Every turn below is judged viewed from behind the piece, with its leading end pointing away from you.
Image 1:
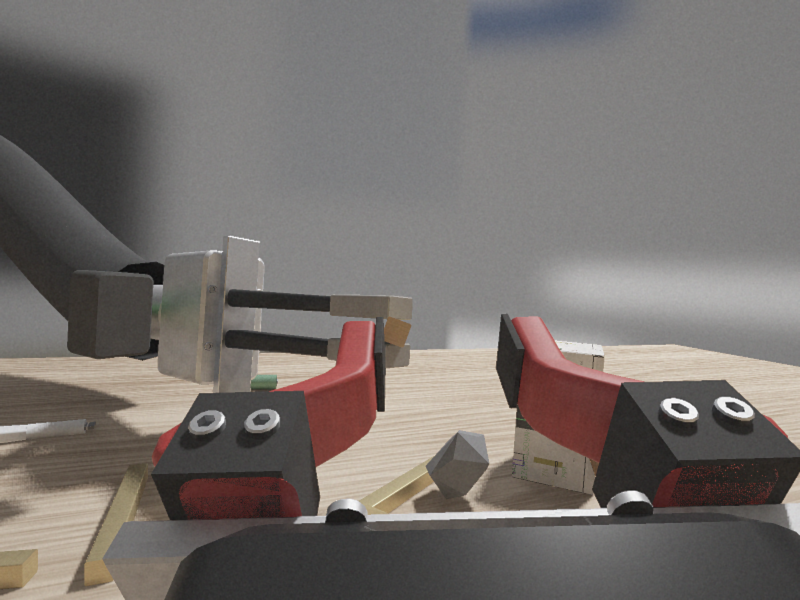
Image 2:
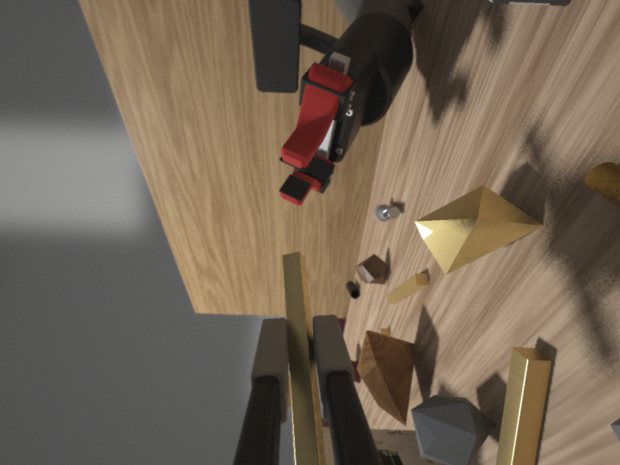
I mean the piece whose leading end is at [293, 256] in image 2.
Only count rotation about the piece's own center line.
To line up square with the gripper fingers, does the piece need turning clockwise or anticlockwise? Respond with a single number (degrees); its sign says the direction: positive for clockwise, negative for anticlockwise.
+17

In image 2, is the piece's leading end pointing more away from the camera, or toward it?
away
